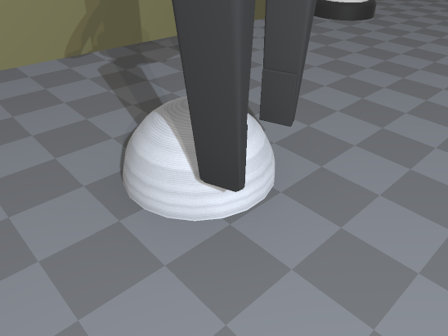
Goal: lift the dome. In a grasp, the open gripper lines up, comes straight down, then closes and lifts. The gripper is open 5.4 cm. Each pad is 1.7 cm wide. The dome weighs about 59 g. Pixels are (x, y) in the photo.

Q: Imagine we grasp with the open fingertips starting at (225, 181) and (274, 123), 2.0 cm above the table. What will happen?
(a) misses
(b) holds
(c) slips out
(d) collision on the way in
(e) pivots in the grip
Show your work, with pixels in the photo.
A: Way in: clear.
The fingers overlap it by 1.1 cm from their tips.
They meet a corner or a slope.
That's too steep for friction to hold.
Answer: c
